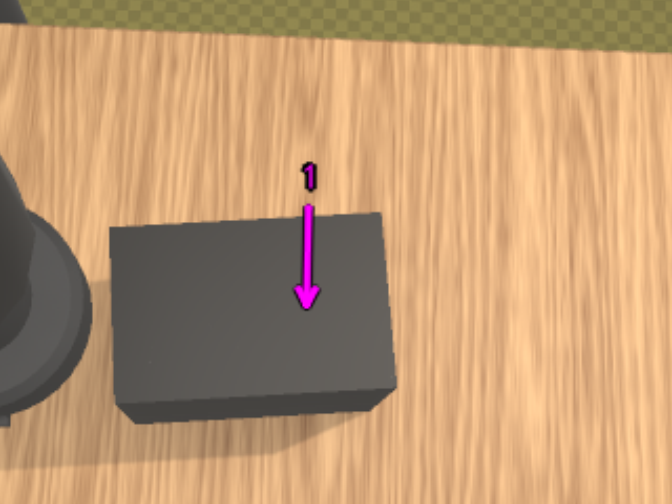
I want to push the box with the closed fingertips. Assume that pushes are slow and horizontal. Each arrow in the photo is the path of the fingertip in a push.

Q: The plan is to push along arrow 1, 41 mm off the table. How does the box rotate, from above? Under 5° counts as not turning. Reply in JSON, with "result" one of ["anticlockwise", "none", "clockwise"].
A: {"result": "clockwise"}
